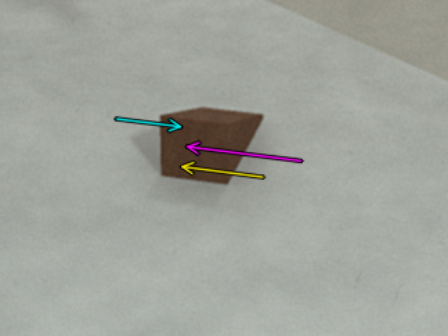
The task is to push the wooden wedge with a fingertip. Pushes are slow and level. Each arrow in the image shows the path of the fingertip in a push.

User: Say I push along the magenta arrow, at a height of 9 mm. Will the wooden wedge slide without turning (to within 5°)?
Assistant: No.
